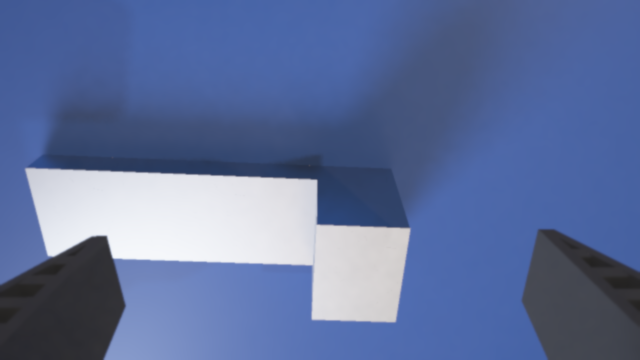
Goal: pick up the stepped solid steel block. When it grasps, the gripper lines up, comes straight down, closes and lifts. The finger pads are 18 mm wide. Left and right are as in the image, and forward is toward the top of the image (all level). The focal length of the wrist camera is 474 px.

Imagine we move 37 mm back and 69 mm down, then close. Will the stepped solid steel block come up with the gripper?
Yes.

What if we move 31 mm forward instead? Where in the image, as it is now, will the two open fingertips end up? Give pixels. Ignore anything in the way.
[81, 126] and [566, 119]

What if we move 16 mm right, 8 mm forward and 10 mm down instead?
[201, 212] and [590, 206]
